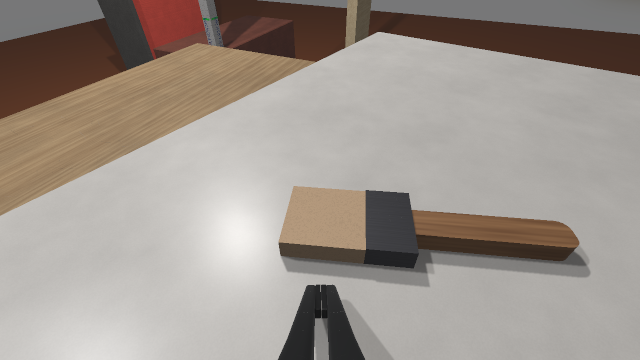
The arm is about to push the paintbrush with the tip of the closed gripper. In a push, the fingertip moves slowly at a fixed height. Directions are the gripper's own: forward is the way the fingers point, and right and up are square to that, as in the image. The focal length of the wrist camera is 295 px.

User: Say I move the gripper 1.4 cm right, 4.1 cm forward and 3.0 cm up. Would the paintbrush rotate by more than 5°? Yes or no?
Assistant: Yes
